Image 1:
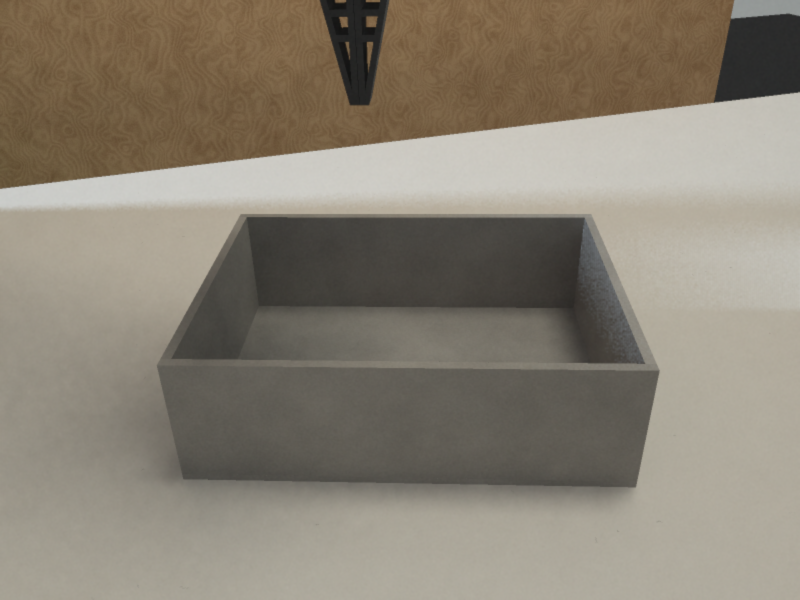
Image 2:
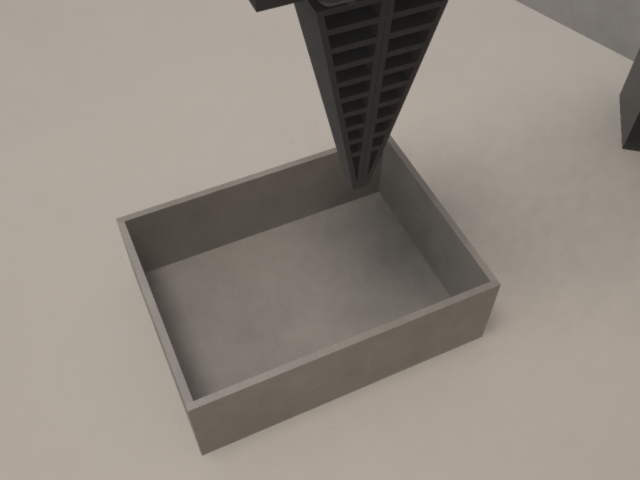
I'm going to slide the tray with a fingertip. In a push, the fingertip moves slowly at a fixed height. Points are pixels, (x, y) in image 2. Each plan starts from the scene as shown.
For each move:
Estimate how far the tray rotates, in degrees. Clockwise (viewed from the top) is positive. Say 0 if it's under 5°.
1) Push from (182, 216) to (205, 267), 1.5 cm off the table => -11
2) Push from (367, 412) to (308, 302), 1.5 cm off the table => 0
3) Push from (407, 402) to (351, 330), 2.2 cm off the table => 0
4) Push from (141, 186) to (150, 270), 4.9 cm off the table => -18
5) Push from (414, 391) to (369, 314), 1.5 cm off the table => -9
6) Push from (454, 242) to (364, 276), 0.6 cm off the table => 0
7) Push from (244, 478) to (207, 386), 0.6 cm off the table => 17
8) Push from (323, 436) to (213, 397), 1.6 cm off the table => 17
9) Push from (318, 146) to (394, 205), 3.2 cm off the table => 21
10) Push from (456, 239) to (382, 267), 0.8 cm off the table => 0
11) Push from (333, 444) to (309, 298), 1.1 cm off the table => 0
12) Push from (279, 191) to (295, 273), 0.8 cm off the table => 0
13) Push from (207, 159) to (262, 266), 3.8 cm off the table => -11
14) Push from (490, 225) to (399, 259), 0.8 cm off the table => 0
